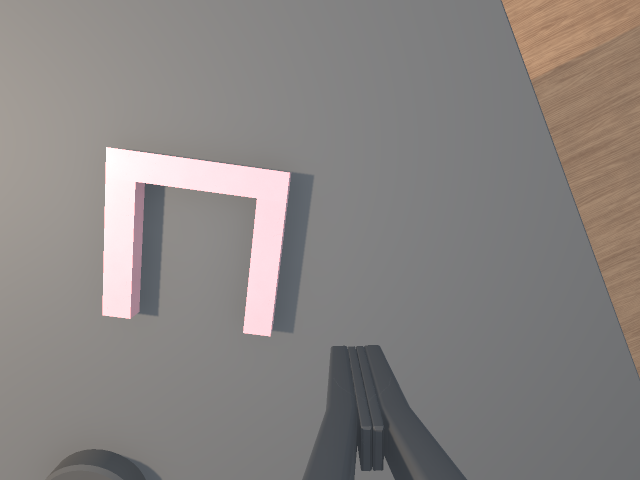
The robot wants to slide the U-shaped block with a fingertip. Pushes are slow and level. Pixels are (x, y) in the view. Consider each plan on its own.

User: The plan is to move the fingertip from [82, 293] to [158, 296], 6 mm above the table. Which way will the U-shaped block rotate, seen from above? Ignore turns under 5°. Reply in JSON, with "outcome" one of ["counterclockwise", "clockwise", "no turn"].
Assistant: {"outcome": "counterclockwise"}

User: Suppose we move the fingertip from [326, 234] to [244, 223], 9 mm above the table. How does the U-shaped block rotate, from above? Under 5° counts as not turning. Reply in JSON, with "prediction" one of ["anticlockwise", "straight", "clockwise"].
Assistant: {"prediction": "straight"}

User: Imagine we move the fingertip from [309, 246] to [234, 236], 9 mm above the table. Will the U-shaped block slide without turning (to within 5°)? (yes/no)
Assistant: yes

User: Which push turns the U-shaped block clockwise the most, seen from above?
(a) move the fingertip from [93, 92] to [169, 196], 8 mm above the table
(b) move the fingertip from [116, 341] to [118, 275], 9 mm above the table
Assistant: (b)

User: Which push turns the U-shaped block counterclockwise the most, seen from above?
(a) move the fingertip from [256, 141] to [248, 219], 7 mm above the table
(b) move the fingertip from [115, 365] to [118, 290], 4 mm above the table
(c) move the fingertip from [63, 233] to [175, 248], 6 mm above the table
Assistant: (c)

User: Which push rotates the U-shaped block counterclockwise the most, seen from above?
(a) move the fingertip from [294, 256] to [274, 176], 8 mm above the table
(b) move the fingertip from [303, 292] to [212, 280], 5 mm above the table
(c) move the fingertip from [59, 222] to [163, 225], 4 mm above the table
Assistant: (a)

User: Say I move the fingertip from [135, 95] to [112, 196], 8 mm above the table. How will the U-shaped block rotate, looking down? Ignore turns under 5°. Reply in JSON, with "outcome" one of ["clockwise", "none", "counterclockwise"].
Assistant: {"outcome": "counterclockwise"}

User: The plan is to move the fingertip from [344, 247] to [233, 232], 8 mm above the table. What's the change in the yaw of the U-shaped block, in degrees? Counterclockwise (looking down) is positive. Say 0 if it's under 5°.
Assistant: 0

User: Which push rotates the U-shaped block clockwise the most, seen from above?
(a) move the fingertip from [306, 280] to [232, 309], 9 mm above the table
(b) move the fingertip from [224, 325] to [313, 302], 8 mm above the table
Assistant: (a)
